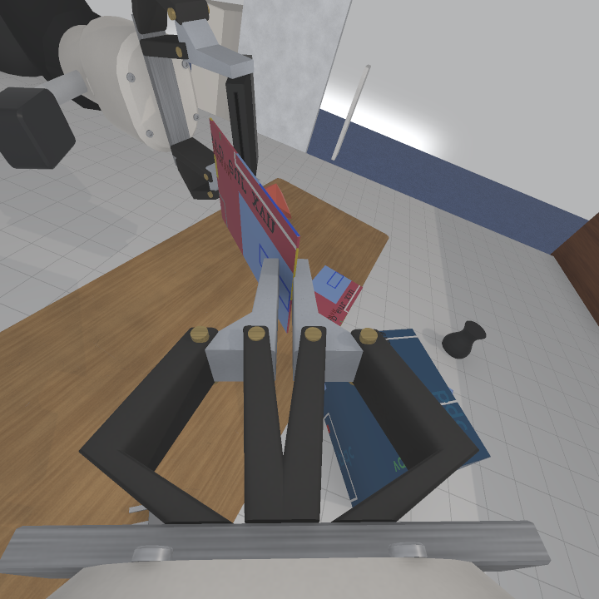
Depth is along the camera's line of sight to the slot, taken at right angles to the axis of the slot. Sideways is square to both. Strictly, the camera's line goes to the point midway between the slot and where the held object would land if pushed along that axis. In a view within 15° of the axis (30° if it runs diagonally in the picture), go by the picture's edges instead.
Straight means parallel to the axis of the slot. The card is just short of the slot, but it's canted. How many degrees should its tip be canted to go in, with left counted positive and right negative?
-25.1°
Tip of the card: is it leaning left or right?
Left.
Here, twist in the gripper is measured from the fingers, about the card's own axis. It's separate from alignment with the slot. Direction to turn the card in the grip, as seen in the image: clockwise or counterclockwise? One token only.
counterclockwise
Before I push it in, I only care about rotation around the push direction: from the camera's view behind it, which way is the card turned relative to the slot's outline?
Clockwise
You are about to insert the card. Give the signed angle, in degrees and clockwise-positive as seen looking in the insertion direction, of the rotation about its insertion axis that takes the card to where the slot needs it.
-2.9°
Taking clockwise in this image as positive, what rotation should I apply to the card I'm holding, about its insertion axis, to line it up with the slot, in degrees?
-2.9°
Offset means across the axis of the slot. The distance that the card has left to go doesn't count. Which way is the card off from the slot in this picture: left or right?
left
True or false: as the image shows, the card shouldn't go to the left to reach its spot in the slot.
True
